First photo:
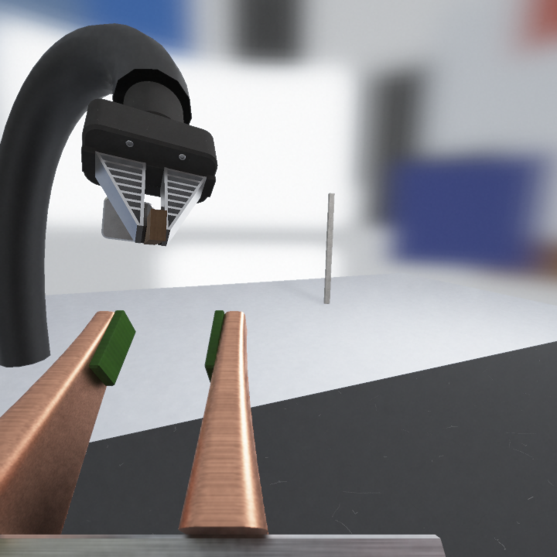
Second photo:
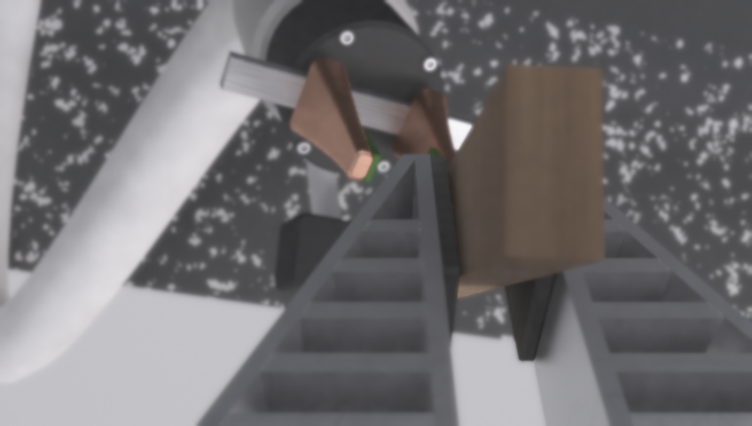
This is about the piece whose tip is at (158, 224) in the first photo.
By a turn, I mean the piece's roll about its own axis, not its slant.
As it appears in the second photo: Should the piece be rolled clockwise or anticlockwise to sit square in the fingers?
Anticlockwise
